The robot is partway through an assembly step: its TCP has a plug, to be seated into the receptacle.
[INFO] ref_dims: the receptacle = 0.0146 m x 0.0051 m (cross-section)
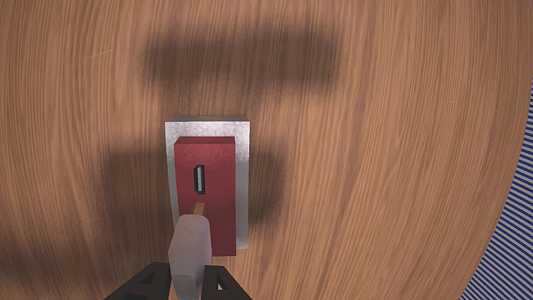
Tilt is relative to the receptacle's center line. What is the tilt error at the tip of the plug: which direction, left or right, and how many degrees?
Right, 2°
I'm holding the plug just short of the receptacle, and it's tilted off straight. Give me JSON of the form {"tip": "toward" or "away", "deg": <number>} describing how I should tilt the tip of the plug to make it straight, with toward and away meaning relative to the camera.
{"tip": "away", "deg": 8}
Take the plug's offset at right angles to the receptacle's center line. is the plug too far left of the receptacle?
no
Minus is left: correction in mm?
-3.3 mm
